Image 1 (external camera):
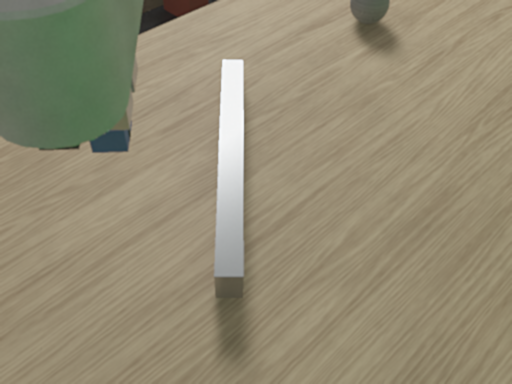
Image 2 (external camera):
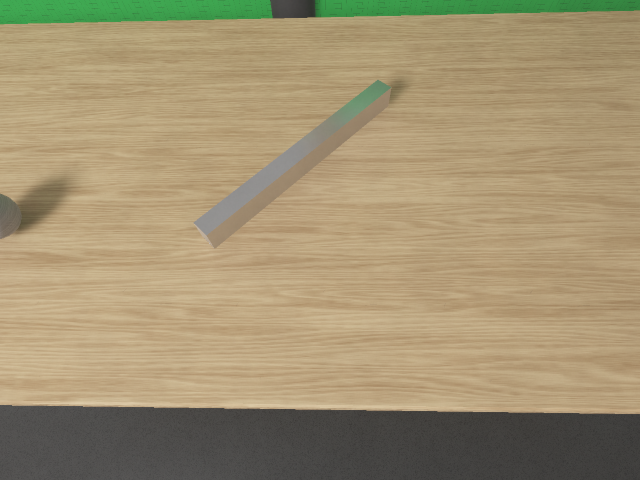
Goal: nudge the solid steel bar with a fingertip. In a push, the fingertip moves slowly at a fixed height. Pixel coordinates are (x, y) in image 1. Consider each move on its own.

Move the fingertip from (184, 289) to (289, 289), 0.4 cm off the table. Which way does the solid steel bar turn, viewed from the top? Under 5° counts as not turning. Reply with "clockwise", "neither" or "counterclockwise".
counterclockwise

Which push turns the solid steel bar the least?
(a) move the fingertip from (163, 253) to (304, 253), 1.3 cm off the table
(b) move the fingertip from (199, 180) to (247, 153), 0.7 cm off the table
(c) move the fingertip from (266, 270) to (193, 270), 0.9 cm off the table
(b)

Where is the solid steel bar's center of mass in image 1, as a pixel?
(231, 158)

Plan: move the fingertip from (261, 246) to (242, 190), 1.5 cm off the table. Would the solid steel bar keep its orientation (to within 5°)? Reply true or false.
true

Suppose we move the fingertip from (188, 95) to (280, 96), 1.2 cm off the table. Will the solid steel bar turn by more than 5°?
Yes.

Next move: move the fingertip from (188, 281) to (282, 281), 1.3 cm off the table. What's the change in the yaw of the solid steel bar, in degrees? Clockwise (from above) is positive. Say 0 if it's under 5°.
-18

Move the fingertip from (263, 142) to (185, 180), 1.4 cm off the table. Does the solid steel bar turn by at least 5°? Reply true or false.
false

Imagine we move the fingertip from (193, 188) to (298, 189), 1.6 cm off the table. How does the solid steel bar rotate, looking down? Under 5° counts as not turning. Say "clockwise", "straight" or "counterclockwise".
counterclockwise

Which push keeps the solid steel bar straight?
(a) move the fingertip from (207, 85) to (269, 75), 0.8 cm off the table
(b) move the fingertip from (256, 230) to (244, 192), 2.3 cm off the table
(b)
